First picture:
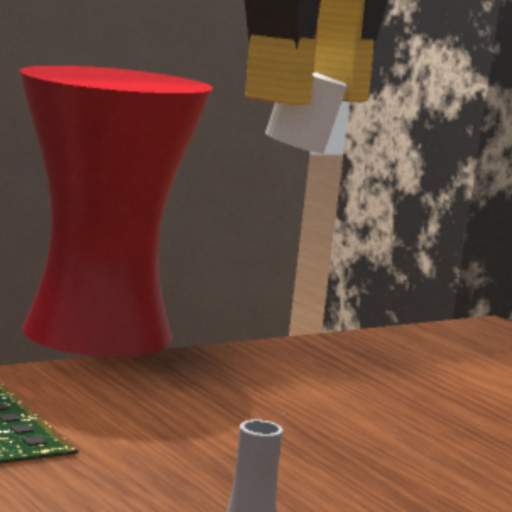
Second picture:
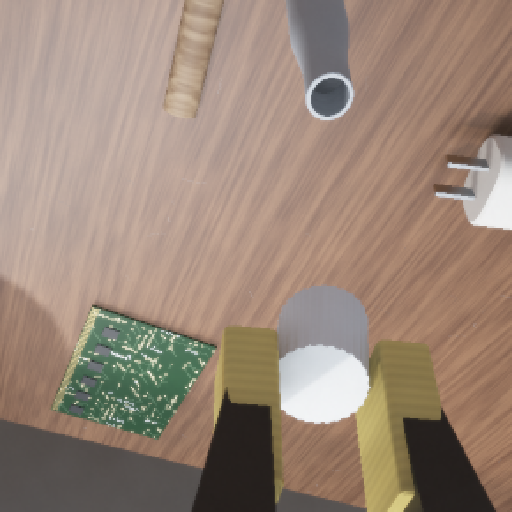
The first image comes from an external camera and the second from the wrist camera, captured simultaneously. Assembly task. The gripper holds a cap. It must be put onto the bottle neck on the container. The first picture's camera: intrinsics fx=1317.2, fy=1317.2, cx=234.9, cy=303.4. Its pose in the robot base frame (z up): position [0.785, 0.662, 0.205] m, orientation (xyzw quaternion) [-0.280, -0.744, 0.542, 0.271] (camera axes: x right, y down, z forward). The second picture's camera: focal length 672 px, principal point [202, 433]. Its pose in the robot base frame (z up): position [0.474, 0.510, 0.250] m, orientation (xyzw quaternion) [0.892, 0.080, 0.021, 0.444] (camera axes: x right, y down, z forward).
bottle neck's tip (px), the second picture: [329, 97]
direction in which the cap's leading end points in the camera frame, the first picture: [-0.31, 0.92, 0.24]
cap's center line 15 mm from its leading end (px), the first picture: [312, 91]
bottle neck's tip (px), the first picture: [261, 427]
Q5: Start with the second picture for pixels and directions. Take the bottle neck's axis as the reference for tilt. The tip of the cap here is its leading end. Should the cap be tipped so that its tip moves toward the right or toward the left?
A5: Its tip should move toward the left.
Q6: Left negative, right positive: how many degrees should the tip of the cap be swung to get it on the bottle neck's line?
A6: -5°
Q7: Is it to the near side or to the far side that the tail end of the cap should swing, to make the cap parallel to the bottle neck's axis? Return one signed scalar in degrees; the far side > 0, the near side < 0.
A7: +12
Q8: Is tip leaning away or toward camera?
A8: away
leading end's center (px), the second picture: [322, 324]
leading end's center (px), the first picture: [294, 142]
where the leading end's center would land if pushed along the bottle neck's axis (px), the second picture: [299, 112]
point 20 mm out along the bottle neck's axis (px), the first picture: [268, 361]
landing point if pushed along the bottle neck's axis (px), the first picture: [263, 417]
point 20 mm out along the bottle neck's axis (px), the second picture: [336, 137]
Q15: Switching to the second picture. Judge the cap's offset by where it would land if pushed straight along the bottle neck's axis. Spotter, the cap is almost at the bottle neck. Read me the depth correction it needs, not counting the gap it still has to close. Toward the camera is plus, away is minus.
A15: +2.2 mm
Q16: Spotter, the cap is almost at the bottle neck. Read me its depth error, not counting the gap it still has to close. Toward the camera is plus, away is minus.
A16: -2.2 mm
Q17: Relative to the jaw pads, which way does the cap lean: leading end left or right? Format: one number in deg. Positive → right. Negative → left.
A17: +9
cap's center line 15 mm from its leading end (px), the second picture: [319, 370]
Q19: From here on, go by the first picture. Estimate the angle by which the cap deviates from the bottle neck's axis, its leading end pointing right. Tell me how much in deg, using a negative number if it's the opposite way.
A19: -12
